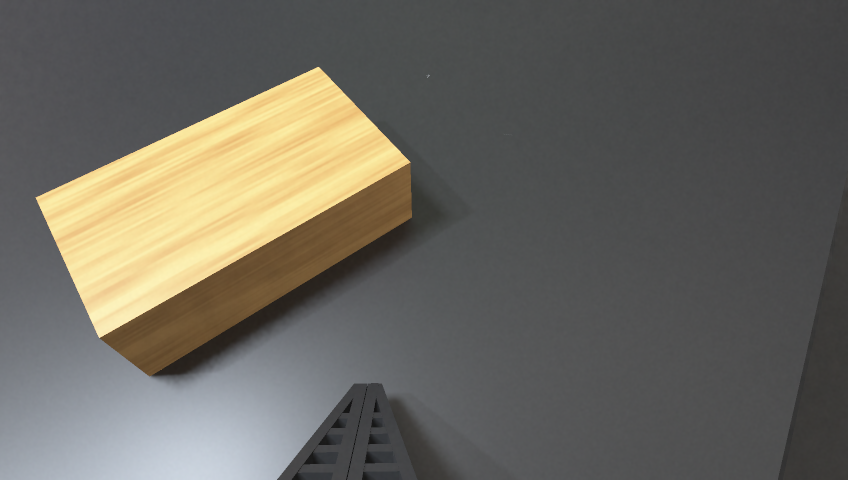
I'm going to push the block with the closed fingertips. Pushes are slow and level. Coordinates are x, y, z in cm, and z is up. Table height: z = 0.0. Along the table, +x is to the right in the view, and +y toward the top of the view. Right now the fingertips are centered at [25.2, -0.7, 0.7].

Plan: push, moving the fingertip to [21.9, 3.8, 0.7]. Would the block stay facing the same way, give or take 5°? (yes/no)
yes
